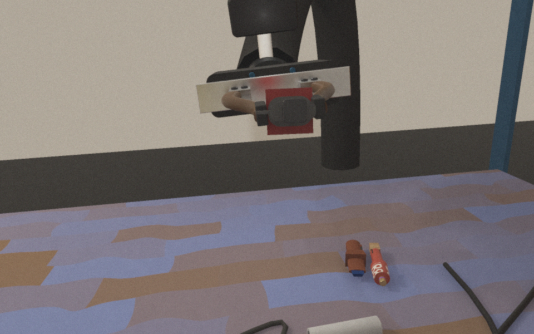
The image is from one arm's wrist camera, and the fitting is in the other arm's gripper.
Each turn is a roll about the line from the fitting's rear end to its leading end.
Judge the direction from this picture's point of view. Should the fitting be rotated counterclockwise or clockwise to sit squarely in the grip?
counterclockwise
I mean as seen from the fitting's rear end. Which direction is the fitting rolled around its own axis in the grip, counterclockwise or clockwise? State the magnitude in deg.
counterclockwise, 4°
